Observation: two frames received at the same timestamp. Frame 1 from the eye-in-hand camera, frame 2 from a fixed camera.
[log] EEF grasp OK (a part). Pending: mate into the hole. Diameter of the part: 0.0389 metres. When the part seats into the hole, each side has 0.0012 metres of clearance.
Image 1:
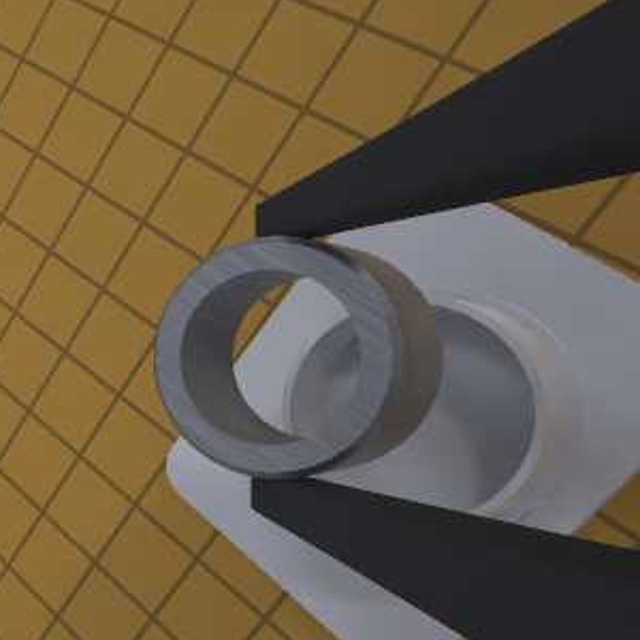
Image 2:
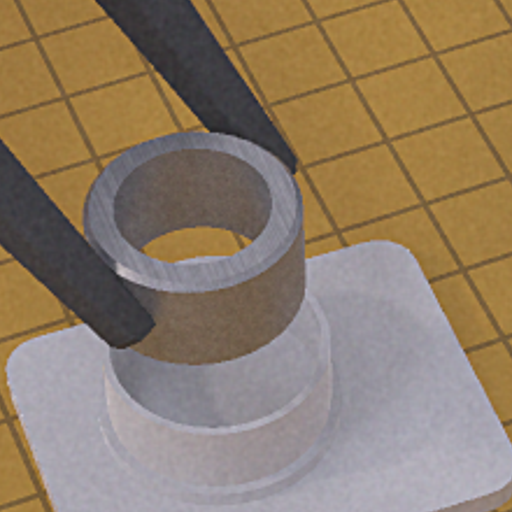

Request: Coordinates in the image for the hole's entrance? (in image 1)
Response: (402, 411)

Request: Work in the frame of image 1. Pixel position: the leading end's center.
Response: (313, 358)

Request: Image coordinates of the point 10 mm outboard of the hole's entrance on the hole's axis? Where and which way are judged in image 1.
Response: (383, 412)

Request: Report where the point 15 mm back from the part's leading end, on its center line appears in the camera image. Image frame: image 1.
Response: (278, 357)

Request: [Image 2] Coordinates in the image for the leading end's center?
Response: (199, 283)

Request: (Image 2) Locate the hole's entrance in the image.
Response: (215, 342)

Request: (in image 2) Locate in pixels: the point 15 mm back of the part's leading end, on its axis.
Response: (194, 226)

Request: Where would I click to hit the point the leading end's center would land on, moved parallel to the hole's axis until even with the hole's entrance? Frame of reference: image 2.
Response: (207, 384)

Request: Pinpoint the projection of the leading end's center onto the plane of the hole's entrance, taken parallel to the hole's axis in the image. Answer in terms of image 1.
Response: (377, 362)

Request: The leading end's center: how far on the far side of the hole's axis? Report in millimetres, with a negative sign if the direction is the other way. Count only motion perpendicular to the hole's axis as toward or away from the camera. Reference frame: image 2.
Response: -10.1

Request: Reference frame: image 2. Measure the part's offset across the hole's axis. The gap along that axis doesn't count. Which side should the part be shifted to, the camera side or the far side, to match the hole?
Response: The far side, 10.1 mm.

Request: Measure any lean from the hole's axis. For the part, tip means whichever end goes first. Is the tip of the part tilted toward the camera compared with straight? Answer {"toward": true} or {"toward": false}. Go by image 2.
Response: {"toward": true}

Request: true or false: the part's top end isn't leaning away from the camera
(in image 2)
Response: false

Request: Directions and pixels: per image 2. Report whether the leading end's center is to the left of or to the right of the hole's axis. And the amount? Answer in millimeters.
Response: 2.2 mm left

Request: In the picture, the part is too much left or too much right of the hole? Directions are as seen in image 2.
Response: Too much left

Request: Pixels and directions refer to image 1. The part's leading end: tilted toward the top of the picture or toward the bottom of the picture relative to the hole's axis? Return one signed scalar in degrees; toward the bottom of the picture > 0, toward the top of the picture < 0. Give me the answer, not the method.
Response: -1

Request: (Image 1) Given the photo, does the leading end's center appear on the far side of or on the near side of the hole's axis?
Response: Far side

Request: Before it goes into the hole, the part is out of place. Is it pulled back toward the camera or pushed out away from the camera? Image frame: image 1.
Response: Pushed out
